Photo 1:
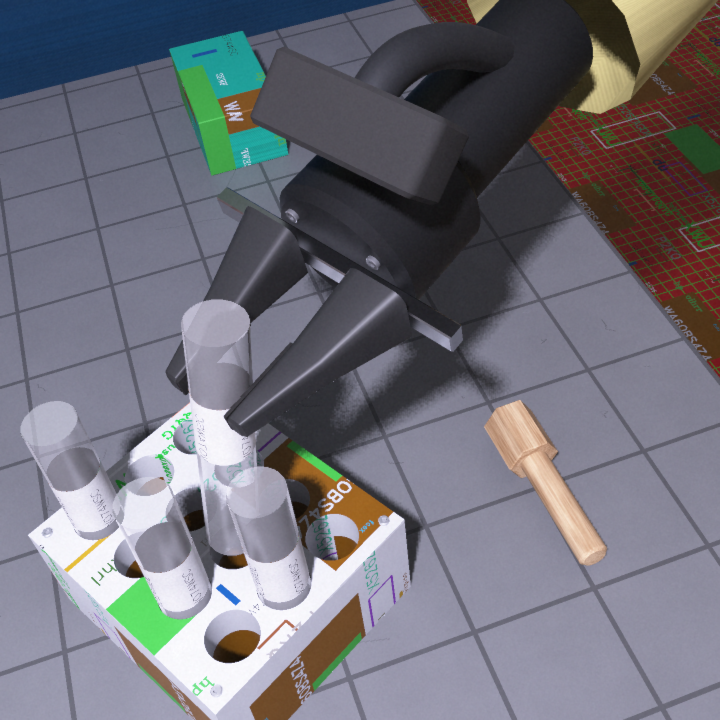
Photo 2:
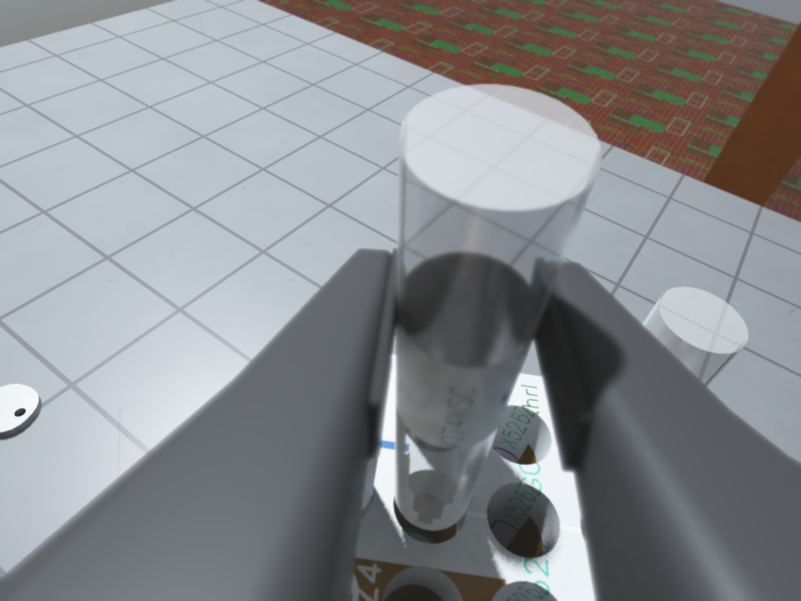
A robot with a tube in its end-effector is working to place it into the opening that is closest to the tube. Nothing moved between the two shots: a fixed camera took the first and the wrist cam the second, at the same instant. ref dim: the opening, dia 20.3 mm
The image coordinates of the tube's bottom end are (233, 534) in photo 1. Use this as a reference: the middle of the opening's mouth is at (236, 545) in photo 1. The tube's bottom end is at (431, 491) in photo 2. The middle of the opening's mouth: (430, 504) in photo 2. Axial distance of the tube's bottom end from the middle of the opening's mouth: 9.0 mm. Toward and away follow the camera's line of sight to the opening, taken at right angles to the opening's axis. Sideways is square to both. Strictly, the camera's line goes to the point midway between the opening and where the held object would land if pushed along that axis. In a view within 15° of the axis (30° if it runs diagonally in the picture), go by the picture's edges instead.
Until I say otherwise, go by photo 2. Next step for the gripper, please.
Tilt the tube's back end 3 deg right and 7 deg farther from the camera, pivoting on its lower end. Shift the tube 0.8 mm right. Then guide it straight in.

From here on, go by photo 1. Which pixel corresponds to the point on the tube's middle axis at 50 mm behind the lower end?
(226, 450)

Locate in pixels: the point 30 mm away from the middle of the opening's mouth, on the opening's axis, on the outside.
(220, 501)

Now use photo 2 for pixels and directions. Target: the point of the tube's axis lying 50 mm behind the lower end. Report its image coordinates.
(448, 406)

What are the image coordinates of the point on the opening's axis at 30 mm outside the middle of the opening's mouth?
(448, 453)

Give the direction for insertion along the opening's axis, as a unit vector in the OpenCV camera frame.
[-0.11, 0.68, 0.72]

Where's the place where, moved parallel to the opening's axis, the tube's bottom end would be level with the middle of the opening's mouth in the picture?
(427, 504)

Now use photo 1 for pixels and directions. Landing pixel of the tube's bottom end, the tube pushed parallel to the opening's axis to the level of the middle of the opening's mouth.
(237, 546)
